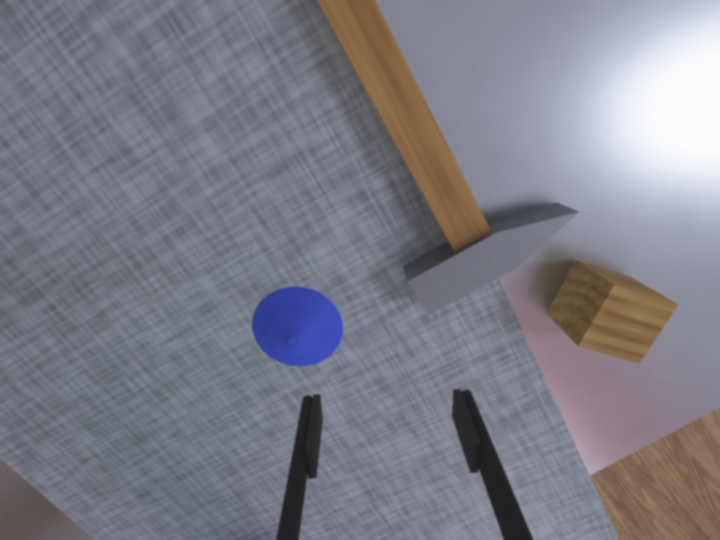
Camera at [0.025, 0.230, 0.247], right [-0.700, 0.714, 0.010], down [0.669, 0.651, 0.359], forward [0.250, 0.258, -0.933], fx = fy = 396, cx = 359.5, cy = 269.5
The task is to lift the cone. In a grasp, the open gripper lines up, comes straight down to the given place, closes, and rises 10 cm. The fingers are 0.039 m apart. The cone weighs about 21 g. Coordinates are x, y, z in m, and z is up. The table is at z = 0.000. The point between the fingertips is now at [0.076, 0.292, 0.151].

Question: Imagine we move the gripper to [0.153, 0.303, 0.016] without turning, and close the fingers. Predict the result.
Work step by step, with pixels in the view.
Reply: Open fingertips: [273, 345] and [330, 343]
Their height above the table: 0.016 m
Way in: clear.
The fingers overlap it by 0.003 m from their tips.
They meet a corner or a slope.
That's too steep for friction to hold.
Answer: It slips out of the fingers as they lift.

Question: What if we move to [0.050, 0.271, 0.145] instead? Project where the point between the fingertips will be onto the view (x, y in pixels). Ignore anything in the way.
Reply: [400, 294]

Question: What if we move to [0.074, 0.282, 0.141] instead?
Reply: [366, 360]

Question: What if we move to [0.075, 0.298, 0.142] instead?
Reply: [401, 392]
